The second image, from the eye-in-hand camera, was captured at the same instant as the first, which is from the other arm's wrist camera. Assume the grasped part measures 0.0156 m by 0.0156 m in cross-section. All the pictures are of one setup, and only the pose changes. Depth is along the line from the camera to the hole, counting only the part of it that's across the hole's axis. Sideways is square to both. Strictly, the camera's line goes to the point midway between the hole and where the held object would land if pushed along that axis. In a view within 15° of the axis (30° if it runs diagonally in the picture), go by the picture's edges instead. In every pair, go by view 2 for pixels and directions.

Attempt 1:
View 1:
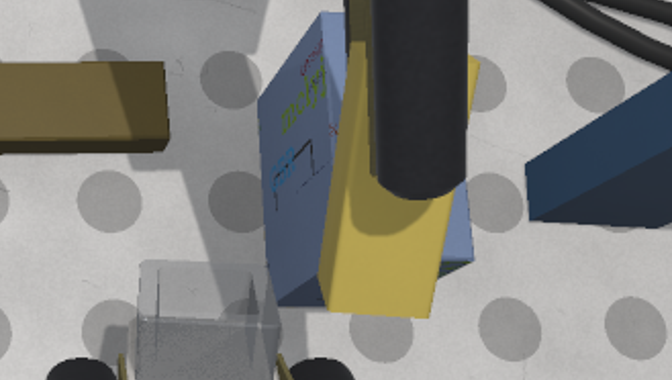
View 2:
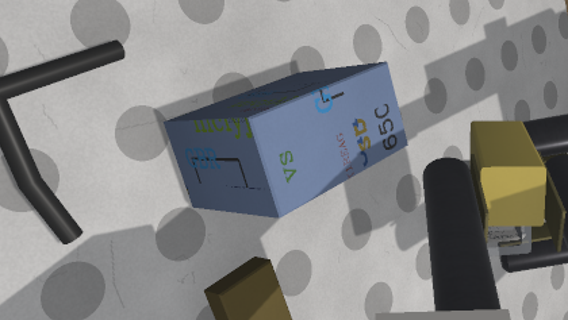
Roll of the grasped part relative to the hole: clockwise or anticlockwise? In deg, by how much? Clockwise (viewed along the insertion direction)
clockwise, 2.8 degrees

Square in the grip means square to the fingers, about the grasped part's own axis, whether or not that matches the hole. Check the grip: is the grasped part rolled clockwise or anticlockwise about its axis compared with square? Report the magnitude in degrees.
anticlockwise, 0.1 degrees

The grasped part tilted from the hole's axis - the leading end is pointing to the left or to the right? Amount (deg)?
right, 3.5 degrees

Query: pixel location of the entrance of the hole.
(496, 224)

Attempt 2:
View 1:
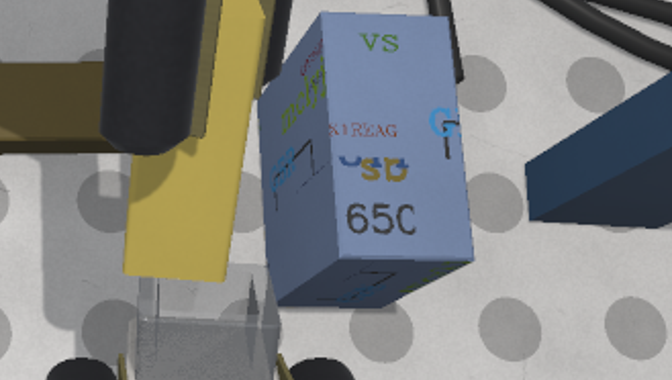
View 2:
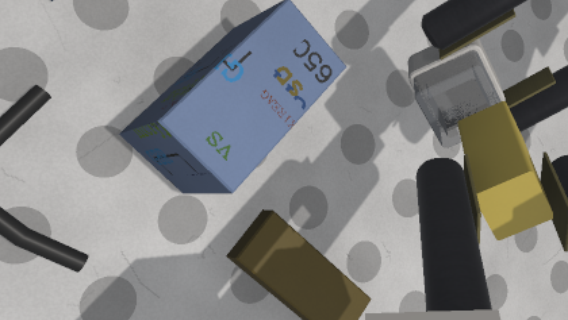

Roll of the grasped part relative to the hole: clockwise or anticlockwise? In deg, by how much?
clockwise, 0.1 degrees

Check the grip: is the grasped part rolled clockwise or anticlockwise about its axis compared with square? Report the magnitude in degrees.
anticlockwise, 26.0 degrees

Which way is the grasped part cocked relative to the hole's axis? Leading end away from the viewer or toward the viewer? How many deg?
away, 2.4 degrees

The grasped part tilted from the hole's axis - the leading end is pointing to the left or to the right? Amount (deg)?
left, 1.1 degrees

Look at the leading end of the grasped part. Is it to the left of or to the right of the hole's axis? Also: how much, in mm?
right, 7 mm

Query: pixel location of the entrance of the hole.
(461, 109)

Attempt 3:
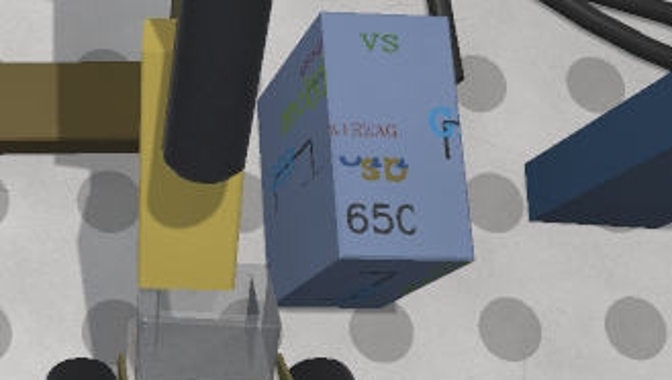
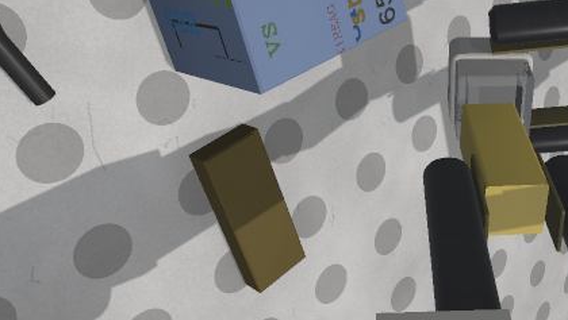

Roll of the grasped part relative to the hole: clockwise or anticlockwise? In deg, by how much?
clockwise, 1.1 degrees

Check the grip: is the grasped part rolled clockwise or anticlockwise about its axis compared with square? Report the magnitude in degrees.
clockwise, 1.0 degrees

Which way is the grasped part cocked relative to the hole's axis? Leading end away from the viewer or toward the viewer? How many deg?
toward, 3.0 degrees

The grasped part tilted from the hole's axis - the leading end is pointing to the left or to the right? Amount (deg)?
left, 4.3 degrees

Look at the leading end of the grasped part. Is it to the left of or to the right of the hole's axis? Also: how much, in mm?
left, 3 mm

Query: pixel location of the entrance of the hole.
(494, 109)
